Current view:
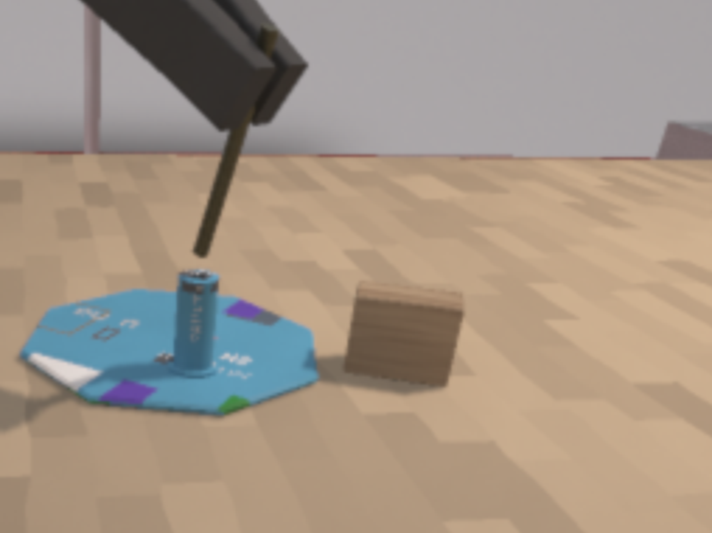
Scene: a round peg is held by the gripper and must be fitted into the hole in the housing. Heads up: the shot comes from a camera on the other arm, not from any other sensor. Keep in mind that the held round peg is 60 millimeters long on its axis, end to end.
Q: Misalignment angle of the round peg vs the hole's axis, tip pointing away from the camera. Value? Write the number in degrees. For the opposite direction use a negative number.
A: 13
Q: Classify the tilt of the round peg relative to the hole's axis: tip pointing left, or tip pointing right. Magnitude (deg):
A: left, 12°
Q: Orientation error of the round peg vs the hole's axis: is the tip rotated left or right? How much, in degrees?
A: left, 12°
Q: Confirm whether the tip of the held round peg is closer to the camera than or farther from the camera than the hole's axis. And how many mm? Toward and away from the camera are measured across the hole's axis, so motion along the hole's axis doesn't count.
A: Unclear from this view: somewhere between 7 mm closer and 4 mm farther. A closer look or another angle would help.
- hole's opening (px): [198, 276]
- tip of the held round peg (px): [200, 253]
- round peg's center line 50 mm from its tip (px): [256, 72]
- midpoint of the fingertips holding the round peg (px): [263, 97]
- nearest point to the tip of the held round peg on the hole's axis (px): [200, 253]
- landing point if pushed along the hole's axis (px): [198, 276]
